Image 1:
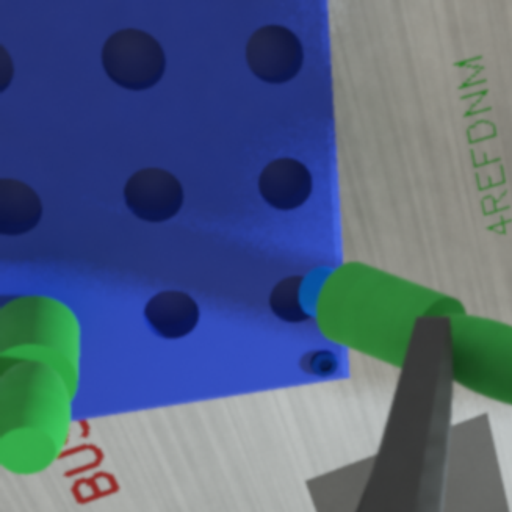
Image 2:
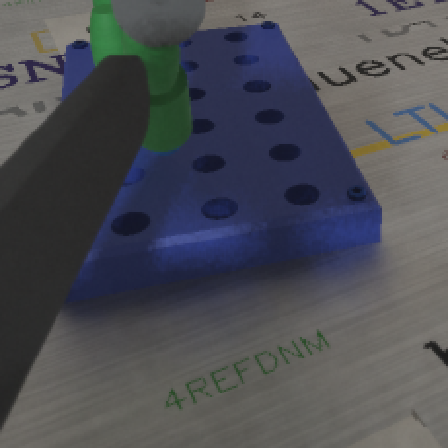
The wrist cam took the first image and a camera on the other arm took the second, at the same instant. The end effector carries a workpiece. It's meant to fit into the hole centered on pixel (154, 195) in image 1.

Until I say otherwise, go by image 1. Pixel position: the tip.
[317, 290]

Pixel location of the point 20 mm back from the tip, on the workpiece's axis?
[404, 324]

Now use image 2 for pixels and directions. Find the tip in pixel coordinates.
[165, 141]

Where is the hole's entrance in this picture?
[208, 163]

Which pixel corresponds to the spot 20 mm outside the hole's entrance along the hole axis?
[203, 103]

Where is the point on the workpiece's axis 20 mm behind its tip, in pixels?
[158, 98]

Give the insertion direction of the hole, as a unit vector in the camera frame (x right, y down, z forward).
[-0.02, 0.89, 0.46]

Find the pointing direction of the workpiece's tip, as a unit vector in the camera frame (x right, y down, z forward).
[-0.16, 0.54, 0.83]

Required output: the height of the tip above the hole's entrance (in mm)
23

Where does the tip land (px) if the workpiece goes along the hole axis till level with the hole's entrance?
[174, 216]

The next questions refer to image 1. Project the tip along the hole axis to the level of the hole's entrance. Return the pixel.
[292, 245]

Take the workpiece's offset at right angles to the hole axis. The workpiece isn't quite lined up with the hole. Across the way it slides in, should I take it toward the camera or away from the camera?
toward

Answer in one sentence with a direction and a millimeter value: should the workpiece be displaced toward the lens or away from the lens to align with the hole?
It should be displaced 18 mm toward the lens.

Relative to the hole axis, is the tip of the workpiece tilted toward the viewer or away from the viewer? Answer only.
toward

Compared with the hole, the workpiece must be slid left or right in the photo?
Left

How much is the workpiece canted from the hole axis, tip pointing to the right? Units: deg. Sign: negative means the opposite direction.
-29

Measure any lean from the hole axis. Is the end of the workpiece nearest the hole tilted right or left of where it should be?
left

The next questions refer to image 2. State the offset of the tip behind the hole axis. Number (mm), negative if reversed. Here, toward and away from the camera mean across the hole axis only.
-24
